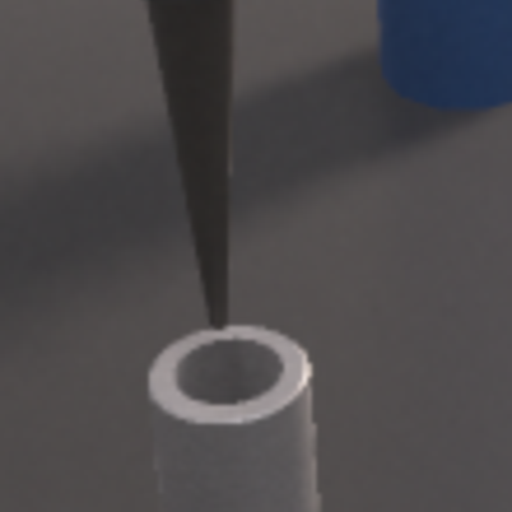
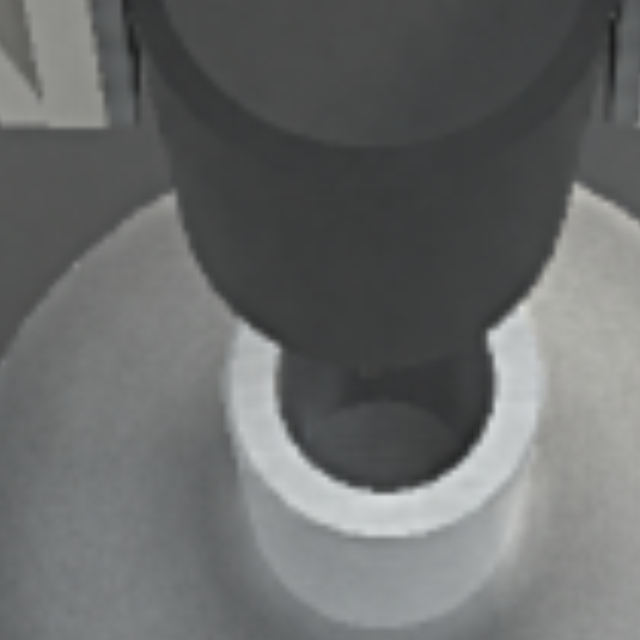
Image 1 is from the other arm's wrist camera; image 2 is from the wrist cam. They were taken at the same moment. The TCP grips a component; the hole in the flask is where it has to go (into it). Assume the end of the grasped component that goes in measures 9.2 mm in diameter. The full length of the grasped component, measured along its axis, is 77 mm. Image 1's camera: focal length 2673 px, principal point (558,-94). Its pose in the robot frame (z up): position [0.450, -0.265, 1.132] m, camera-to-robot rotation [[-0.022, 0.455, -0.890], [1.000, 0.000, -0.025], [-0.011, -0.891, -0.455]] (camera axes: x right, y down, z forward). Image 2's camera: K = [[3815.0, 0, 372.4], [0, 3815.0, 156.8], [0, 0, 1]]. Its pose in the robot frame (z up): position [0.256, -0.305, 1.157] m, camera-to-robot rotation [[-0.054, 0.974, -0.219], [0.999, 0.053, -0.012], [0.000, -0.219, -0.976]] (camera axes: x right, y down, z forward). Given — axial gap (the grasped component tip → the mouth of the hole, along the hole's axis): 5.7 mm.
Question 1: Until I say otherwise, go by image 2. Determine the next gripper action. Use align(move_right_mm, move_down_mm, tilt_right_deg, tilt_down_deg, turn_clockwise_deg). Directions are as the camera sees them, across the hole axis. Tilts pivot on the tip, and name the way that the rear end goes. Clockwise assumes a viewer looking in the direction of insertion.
align(0.6, 0.2, 0, 0, 0)
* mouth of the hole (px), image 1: (228,371)
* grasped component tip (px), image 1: (218,325)
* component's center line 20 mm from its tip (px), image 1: (204,161)
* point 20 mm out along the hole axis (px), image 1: (215,209)
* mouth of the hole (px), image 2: (385,382)
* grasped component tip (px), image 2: (372,359)
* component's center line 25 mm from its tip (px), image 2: (372,263)
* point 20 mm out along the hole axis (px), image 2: (386,312)
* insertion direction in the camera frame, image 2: [0.00, 0.22, 0.98]
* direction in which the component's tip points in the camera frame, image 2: [0.00, 0.22, 0.98]
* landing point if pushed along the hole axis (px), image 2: (372,377)
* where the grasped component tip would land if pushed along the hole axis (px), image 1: (222,370)
